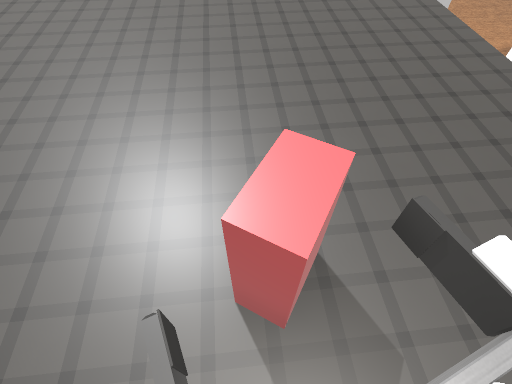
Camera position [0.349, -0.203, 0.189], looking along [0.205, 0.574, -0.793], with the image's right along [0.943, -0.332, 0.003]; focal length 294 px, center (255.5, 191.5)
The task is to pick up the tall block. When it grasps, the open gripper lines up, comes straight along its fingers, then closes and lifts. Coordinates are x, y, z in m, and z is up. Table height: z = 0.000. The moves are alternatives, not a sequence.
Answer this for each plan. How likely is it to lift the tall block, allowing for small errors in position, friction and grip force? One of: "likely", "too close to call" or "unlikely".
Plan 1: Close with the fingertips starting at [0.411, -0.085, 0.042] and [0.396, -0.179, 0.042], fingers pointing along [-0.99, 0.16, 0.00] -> unlikely
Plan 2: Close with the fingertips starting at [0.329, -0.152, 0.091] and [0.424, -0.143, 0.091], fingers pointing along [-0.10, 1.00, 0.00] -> unlikely
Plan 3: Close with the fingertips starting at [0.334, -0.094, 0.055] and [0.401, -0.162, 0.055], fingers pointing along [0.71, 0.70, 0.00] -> likely
